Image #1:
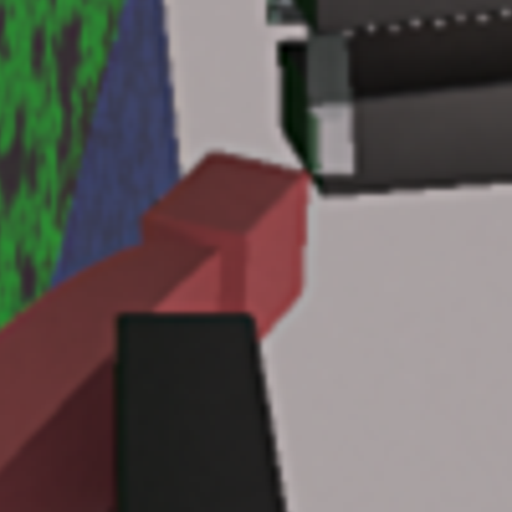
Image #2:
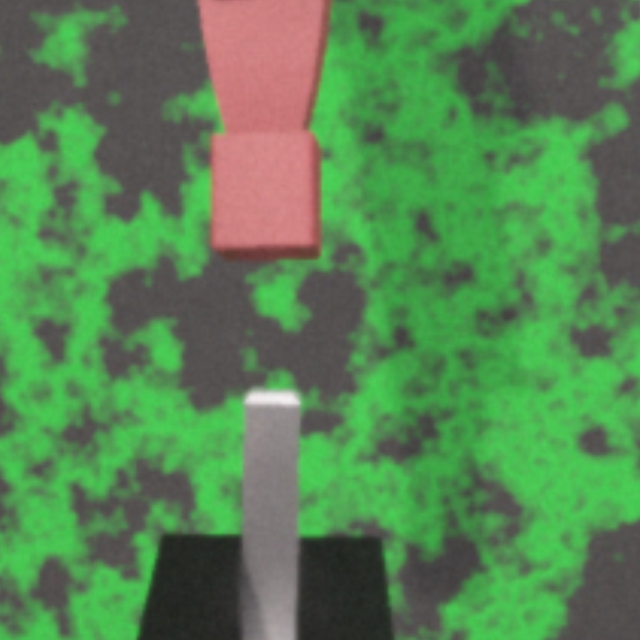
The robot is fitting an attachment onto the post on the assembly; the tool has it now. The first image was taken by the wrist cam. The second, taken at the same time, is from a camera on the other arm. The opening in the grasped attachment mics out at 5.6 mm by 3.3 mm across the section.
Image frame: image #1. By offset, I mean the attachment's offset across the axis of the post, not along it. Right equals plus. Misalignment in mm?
-5.2 mm
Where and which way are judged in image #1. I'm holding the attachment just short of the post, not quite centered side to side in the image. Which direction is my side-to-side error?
Leftward.
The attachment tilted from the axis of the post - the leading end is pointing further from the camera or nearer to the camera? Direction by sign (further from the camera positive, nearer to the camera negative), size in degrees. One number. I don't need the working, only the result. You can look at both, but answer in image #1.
-1.8
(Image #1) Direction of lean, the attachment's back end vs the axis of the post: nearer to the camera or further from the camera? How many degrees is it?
1.8° further
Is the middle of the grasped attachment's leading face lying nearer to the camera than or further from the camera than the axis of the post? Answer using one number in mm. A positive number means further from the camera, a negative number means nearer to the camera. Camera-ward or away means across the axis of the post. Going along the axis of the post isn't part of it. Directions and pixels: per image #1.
+0.8
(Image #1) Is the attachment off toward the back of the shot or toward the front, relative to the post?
Toward the back
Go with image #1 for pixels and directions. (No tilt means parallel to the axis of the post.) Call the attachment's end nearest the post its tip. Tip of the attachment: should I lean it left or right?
Left.
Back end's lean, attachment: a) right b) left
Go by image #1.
b
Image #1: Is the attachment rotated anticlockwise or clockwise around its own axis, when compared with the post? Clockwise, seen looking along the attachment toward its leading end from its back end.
clockwise
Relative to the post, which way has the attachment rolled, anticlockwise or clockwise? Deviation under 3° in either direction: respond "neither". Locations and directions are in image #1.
clockwise
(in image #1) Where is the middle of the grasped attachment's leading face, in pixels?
[257, 222]
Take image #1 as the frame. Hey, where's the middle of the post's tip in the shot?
[331, 144]
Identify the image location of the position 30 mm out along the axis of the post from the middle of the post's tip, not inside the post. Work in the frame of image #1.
[341, 329]
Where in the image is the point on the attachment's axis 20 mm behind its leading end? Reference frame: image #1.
[130, 354]
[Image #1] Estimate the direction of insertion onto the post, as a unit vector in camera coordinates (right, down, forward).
[0.05, -0.38, 0.92]
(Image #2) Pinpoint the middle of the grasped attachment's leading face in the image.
[267, 254]
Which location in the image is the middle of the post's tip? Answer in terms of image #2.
[272, 391]
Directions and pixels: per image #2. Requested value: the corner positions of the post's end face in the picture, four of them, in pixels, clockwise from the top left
[252, 388], [292, 389], [292, 394], [251, 393]
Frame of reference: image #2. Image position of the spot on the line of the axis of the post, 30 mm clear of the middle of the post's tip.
[274, 65]
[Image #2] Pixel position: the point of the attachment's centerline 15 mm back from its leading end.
[266, 97]
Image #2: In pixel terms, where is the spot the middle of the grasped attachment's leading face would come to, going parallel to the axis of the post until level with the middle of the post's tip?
[266, 374]
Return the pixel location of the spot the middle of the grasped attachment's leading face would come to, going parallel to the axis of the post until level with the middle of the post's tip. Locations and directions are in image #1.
[257, 155]
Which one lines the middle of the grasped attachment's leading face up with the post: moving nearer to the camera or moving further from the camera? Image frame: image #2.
nearer
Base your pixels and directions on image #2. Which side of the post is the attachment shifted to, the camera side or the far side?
The far side, 5.2 mm.
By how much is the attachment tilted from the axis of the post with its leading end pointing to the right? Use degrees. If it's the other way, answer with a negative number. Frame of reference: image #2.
+0.7
